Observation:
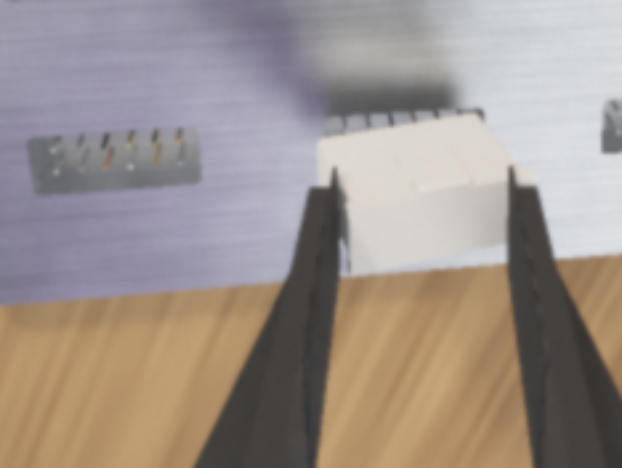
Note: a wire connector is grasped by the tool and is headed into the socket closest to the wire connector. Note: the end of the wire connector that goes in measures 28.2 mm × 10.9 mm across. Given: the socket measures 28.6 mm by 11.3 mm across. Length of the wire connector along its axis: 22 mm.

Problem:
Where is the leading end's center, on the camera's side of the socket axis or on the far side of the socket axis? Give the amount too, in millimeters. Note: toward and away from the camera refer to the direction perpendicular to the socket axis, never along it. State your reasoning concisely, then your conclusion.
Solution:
Leading end at (399, 153), socket at (405, 141)
Gap along the axis ≈ 9.1 mm
Pushed straight in, it lands at (393, 128)
Its miss has a component of 15.5 px towards the camera
Scale that way ≈ 4.98 px/mm
Offset = 15.5 / 4.98 = 3.1 mm
=> 3.1 mm to the camera's side
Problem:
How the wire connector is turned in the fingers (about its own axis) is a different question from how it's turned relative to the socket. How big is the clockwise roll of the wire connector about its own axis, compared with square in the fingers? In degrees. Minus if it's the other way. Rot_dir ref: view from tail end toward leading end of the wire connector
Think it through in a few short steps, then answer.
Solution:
Across its leading end, its midline runs from (317, 168) to (477, 139)
Square in the fingers, that would run from (317, 168) to (477, 139)
So it's rolled about 0°
=> 0
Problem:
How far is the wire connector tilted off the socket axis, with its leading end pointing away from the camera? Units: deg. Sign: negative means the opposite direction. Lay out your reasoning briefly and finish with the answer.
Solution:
Leading end at (399, 153)
20 mm back along its center line: (440, 216)
If it were straight, that would be at (414, 218)
The difference has a component of 5.9 px away from the camera
At about 5.63 px/mm, that's 5.9 / 5.63 = 1.0 mm
Its tail end leans asin(1.0 / 20) = 3° that way, so its leading end points towards the camera
=> -3
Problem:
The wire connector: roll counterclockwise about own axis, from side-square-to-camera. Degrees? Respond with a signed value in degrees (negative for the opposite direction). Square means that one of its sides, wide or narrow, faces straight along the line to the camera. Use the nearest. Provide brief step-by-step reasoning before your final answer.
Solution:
Across its leading end, its midline runs from (317, 168) to (477, 139)
Square to the camera, that would run from (328, 200) to (468, 107)
So it's rolled about 28° clockwise
=> -28
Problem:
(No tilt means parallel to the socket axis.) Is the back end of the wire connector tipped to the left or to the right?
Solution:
right
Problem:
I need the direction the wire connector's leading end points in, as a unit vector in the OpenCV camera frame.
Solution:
[-0.33, -0.34, 0.88]
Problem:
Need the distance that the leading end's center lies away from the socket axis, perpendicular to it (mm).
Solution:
3.5
